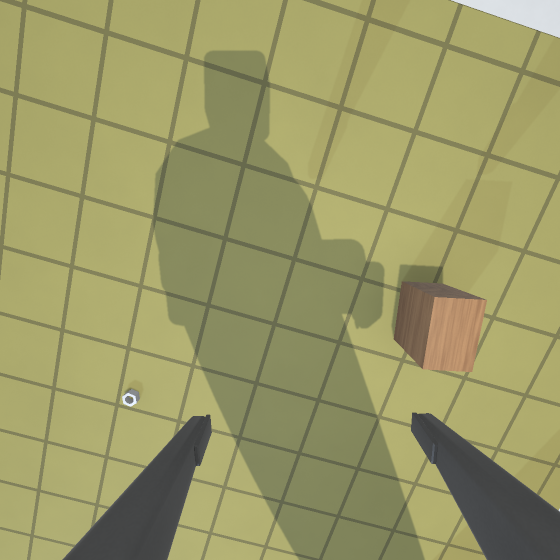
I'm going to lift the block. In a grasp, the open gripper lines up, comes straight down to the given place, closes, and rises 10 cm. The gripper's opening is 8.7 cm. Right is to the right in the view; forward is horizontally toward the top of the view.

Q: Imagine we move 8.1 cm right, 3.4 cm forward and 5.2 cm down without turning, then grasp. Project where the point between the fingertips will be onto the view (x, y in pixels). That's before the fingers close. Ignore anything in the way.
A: (441, 312)

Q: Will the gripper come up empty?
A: No.

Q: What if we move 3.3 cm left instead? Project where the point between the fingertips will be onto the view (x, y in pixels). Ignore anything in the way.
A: (235, 421)

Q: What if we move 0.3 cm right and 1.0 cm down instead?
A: (314, 407)

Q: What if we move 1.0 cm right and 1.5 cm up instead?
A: (339, 448)

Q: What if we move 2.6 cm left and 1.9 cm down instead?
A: (255, 395)

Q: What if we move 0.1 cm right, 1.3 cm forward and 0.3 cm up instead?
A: (314, 398)

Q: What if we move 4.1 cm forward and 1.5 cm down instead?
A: (309, 321)

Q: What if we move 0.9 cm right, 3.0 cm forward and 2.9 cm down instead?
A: (323, 332)
